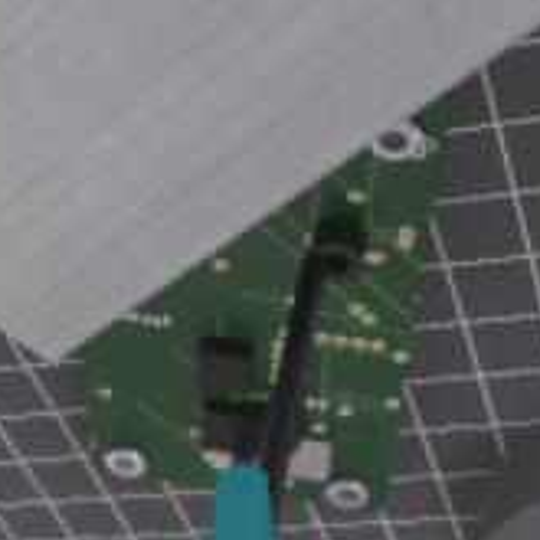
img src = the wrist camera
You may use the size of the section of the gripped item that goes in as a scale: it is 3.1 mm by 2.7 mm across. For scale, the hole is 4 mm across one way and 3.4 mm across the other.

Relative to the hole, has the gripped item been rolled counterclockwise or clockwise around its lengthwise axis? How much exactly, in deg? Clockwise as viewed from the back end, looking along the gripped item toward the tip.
Hard to tell from this view: probably between 26° clockwise and 16° counterclockwise. A closer look or another angle would help.
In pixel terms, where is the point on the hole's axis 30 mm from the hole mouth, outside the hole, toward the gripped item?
(301, 464)
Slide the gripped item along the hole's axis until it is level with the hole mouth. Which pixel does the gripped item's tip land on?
(319, 238)
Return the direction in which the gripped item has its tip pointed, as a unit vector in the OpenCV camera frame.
[0.15, -0.66, 0.73]
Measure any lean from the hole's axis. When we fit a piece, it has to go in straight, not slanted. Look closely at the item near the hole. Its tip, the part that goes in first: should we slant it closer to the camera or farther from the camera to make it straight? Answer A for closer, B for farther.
A
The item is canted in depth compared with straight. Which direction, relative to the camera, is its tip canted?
Away from the camera
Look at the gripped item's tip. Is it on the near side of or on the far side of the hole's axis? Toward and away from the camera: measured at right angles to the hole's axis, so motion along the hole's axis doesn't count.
Near side
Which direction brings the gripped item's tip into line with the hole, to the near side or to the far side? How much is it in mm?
Far side, 4 mm
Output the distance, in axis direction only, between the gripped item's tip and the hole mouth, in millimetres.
4 mm
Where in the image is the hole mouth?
(335, 264)
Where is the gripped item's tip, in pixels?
(315, 260)
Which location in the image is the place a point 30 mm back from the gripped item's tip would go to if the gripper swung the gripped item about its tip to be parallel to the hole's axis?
(277, 466)
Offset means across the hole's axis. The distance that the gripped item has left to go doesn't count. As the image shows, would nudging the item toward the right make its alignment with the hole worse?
No
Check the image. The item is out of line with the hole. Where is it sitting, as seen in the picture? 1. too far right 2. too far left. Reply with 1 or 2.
2
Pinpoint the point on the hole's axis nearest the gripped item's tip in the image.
(332, 285)
